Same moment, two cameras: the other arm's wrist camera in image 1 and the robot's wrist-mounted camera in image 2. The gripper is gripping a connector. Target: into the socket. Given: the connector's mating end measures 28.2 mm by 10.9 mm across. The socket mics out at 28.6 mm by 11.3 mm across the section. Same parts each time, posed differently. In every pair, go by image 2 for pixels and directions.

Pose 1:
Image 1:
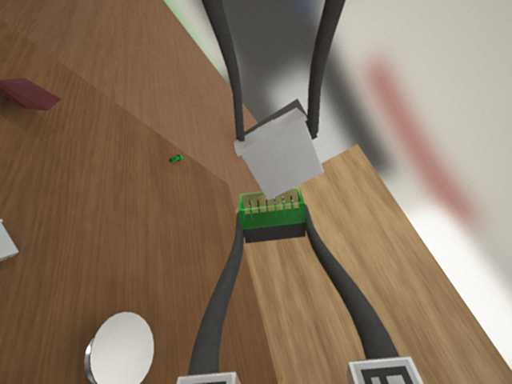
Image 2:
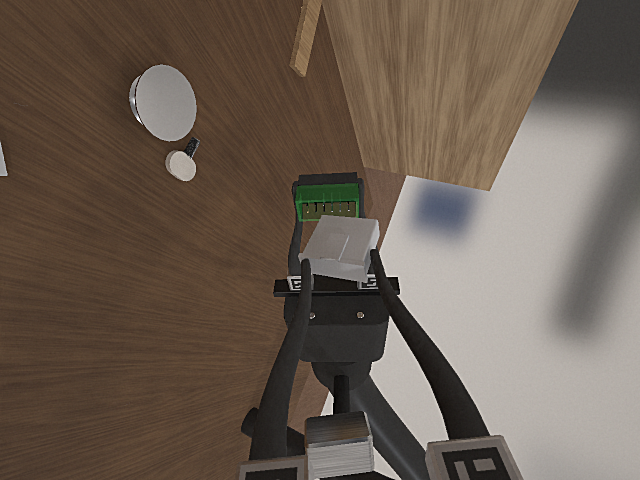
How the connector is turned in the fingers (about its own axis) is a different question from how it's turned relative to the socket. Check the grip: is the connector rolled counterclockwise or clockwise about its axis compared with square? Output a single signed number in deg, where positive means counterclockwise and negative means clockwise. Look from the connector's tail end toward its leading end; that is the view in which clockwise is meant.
5
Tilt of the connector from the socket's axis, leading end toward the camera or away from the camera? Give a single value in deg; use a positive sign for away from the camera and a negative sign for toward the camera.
-2
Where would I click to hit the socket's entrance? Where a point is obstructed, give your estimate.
(327, 210)
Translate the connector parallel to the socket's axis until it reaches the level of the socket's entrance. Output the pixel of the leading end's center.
(349, 211)
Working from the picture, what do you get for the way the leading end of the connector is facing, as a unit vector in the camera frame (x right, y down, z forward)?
[0.35, -0.72, 0.60]
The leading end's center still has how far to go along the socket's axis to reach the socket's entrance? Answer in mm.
9.5 mm

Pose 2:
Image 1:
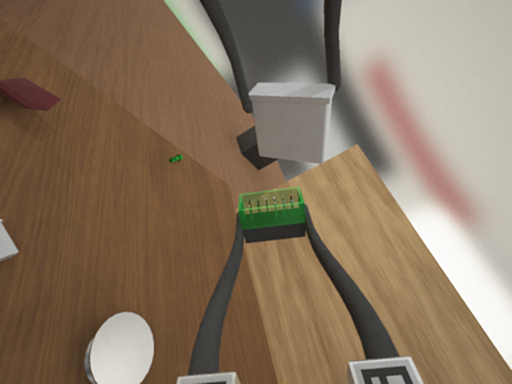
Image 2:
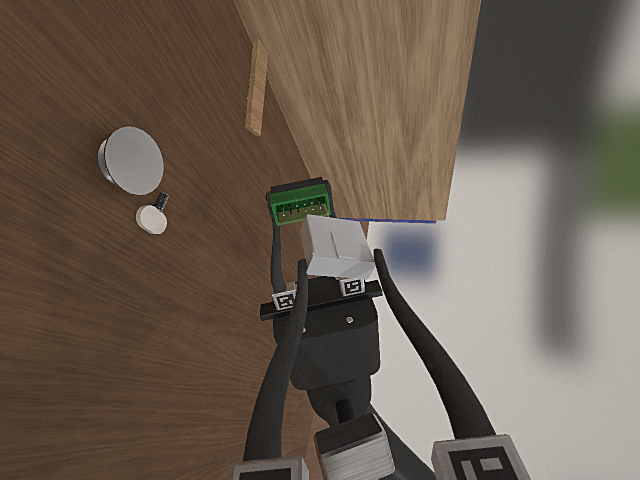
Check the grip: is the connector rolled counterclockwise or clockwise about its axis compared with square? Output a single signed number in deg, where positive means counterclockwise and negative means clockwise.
-26
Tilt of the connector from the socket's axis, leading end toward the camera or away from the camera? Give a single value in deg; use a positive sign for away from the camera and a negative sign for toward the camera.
-9
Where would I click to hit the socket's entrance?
(301, 209)
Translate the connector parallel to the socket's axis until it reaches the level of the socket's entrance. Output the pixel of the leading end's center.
(323, 204)
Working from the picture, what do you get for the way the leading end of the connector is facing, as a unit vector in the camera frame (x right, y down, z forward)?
[-0.16, -0.69, 0.71]
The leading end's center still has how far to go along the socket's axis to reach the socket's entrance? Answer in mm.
22.6 mm

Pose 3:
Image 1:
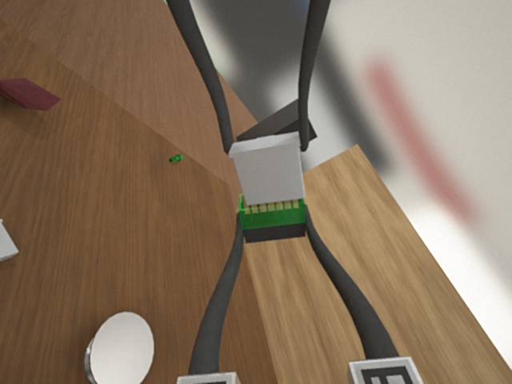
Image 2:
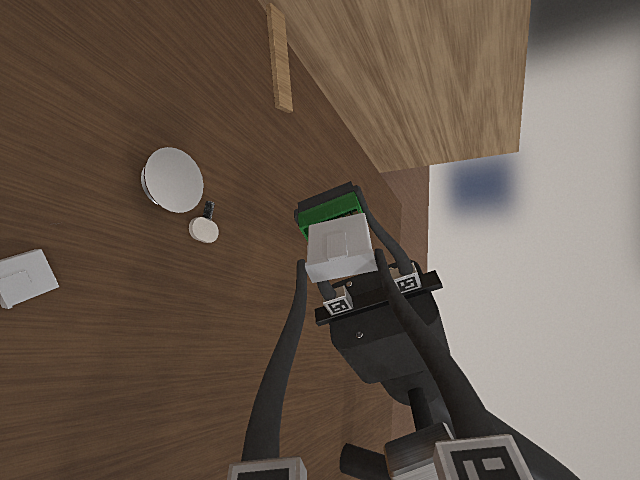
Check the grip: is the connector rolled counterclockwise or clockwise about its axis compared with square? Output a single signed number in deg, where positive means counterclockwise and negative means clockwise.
9
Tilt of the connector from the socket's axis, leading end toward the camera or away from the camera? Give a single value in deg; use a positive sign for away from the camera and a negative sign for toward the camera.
1
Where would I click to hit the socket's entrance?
(333, 226)
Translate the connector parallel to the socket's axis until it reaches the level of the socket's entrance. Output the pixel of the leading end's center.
(338, 225)
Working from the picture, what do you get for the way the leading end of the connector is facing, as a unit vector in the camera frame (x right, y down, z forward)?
[0.00, -0.67, 0.75]
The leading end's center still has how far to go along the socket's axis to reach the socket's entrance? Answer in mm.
1.4 mm
